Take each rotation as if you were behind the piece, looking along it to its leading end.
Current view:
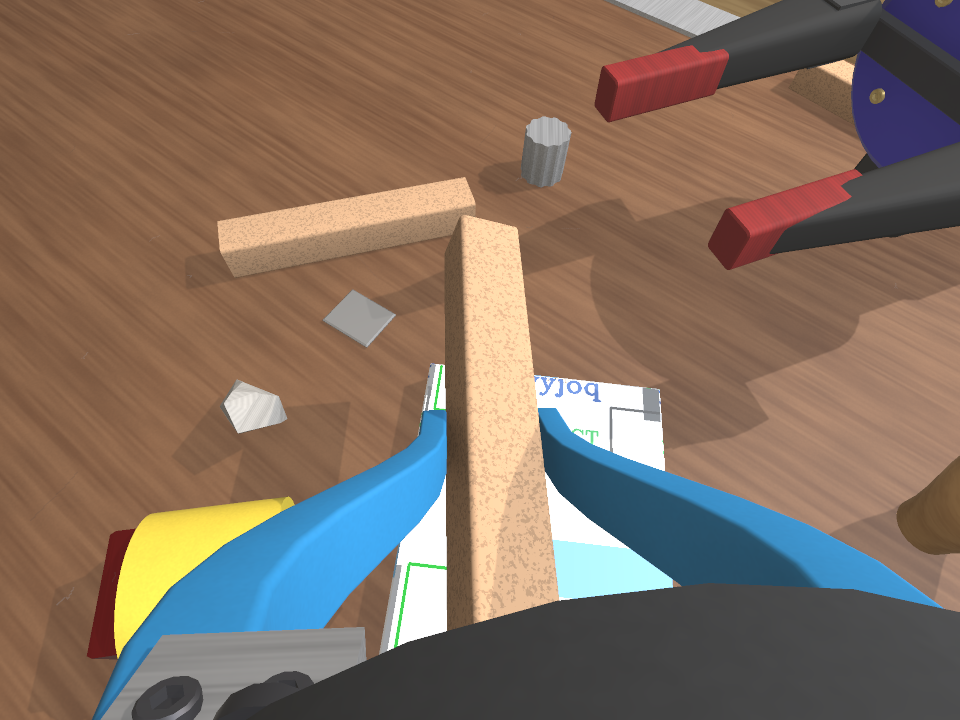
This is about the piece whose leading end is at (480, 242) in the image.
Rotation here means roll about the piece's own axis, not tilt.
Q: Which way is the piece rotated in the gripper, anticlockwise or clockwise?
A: Clockwise
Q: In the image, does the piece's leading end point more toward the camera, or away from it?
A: Away
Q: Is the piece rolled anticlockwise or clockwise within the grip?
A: Clockwise
